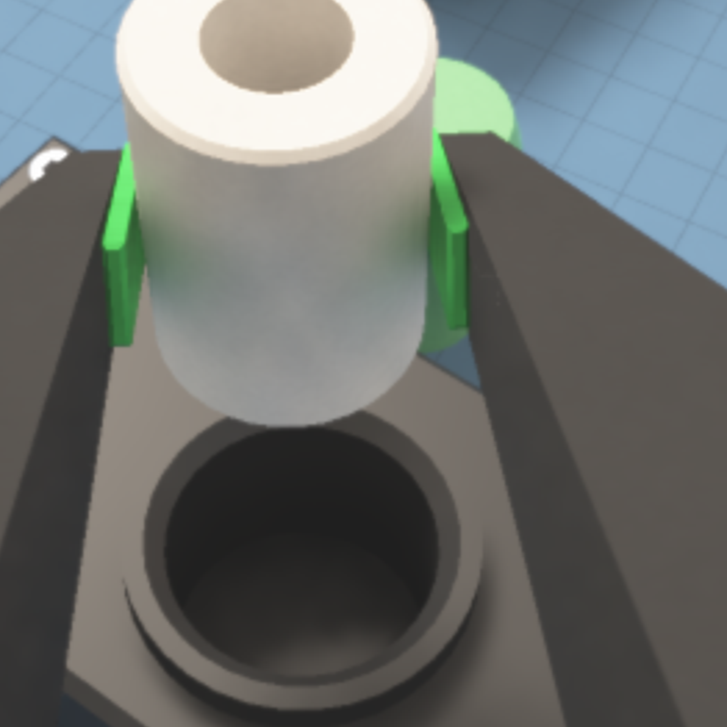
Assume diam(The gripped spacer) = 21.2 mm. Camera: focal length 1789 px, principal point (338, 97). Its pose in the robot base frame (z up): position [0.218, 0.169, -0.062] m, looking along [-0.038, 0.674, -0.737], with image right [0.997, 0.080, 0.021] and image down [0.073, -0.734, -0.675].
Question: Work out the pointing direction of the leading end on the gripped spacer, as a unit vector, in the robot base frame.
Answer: [0.03, 0.00, -1.00]

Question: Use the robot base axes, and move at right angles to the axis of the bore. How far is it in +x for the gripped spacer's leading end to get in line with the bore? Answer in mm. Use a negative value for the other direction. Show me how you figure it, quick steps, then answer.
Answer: Move right ≈ 1.2 mm, along [1.00, 0.09, 0.00]
Move away from the camera ≈ -2.1 mm, along [-0.09, 1.00, 0.00]
x: 1.2 × 1.0 + -2.1 × -0.09 = 1.4 mm
Answer: 1.4

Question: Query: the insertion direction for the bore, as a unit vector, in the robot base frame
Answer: [0.00, 0.00, -1.00]

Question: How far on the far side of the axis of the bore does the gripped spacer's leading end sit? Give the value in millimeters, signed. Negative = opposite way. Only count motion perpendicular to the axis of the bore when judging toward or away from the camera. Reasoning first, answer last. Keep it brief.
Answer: Leading end at (289, 310), bore at (302, 534)
Gap along the axis ≈ 31.7 mm
Pushed straight in, it lands at (289, 513)
Its miss has a component of 20.5 px away from the camera
Scale that way ≈ 9.86 px/mm
Offset = 20.5 / 9.86 = 2.1 mm
Answer: 2.1

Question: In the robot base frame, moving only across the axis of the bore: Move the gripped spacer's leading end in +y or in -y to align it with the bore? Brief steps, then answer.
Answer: Move right ≈ 1.2 mm, along [1.00, 0.09, 0.00]
Move away from the camera ≈ -2.1 mm, along [-0.09, 1.00, 0.00]
y: 1.2 × 0.09 + -2.1 × 1.0 = -2.0 mm
Answer: -y

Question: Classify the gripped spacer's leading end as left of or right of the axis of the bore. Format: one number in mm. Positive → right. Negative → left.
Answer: -1.2

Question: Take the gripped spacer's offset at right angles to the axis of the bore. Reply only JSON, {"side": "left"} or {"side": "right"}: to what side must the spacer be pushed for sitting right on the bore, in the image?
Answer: {"side": "right"}

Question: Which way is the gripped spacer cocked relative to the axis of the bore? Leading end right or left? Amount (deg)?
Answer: right, 2°
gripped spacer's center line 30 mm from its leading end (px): (276, 42)
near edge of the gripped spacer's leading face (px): (288, 426)
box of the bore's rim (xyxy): [163, 415, 440, 666]
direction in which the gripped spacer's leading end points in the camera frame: [0.01, 0.68, 0.73]
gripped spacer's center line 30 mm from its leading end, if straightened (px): (290, 44)
